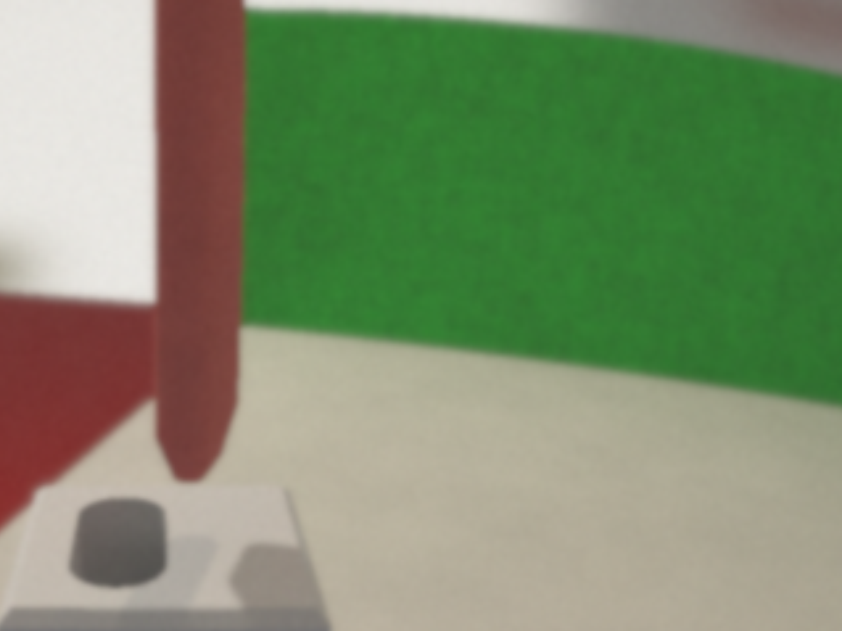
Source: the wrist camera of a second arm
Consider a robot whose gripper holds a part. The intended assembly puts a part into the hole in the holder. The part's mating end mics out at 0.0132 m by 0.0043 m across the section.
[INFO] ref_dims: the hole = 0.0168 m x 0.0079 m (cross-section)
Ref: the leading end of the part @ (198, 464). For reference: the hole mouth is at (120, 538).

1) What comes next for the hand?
Roll the part 18° anticlockwise, as seen from its tail end. Move the part 7 mm to the left. Then push it straight in.
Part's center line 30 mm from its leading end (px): (202, 88)
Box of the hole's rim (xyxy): [68, 497, 167, 587]
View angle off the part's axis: 68°
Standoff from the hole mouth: 6 mm
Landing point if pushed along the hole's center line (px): (197, 534)
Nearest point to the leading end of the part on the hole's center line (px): (118, 468)
